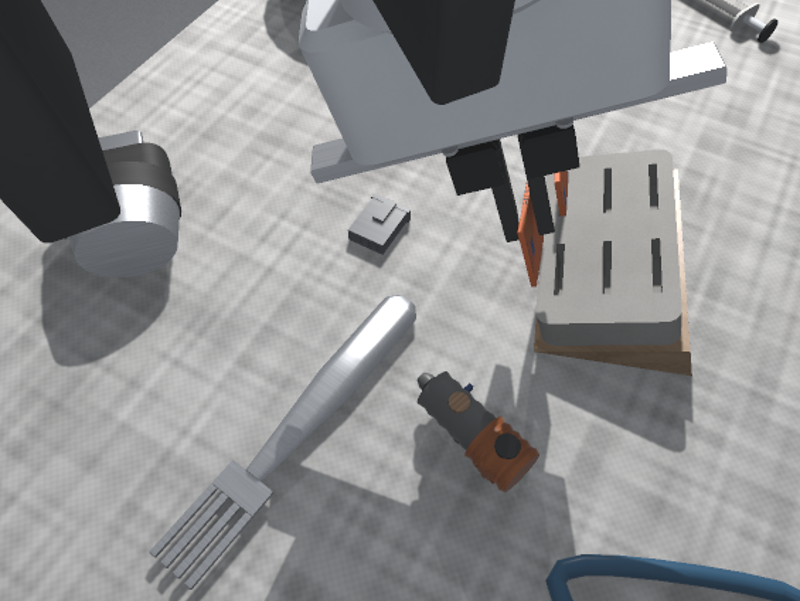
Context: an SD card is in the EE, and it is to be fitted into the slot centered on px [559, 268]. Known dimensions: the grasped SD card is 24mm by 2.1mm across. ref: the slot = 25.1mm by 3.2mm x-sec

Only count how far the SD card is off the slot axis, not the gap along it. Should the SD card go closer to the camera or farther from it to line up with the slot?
Closer
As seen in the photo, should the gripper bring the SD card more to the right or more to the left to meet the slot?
It should bring it more to the right.
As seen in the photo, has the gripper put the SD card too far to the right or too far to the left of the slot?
It has put it too far to the left.
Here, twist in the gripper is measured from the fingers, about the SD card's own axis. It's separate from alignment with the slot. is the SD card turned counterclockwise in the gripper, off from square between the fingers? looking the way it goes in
no
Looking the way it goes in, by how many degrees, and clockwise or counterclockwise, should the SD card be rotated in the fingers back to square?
It should be rotated 15° counterclockwise back to square.
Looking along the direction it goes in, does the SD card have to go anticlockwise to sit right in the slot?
Yes
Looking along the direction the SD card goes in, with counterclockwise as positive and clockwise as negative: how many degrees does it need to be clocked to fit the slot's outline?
3°
